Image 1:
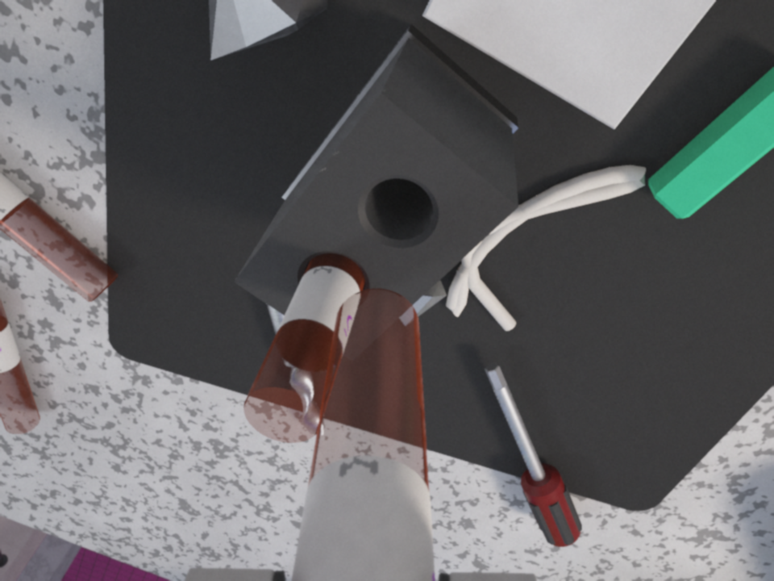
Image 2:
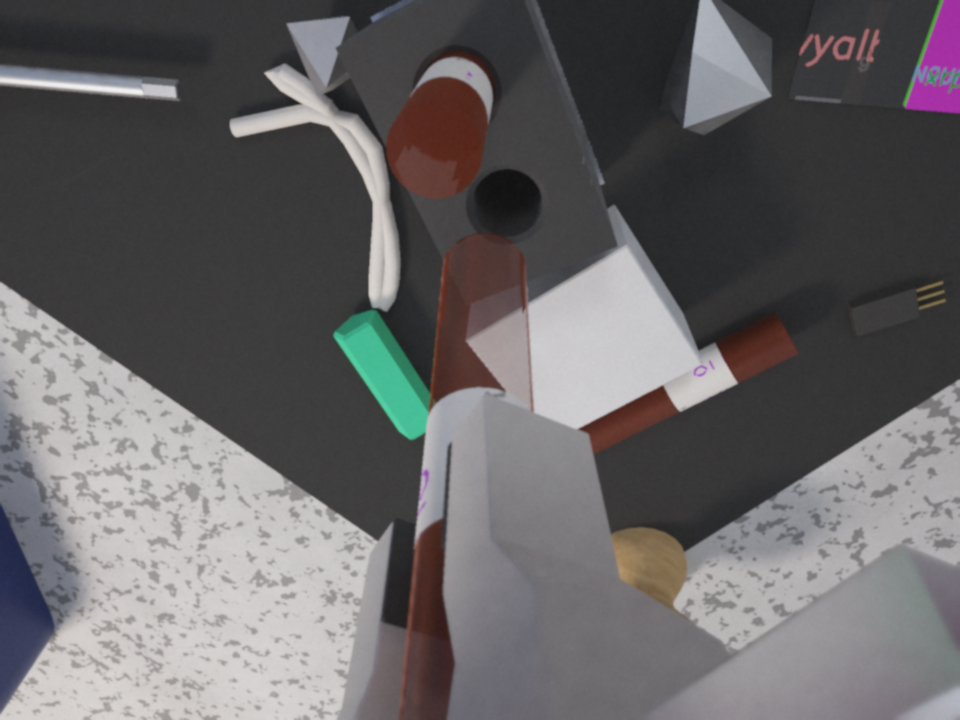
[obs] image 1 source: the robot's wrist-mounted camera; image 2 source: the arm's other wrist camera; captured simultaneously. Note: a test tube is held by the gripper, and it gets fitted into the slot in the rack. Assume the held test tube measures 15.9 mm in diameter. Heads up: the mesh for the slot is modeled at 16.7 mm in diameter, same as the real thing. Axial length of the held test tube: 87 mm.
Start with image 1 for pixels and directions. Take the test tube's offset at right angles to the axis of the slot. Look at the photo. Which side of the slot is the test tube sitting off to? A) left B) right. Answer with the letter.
B
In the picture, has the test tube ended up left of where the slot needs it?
No
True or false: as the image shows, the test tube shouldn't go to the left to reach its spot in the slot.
False
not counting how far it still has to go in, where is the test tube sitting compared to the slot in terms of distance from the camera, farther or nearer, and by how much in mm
farther, 3 mm
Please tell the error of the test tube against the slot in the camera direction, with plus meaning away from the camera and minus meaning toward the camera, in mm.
+3 mm
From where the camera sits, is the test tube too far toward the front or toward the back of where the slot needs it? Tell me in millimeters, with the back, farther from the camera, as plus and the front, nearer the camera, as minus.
+3 mm
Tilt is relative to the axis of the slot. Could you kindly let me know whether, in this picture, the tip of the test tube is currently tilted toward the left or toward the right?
The tip is tilted toward the left.
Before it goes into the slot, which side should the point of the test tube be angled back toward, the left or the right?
It should be angled back toward the right.
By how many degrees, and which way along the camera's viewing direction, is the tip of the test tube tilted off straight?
7.6° away from the camera
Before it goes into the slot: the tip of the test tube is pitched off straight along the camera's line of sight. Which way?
Away from the lens
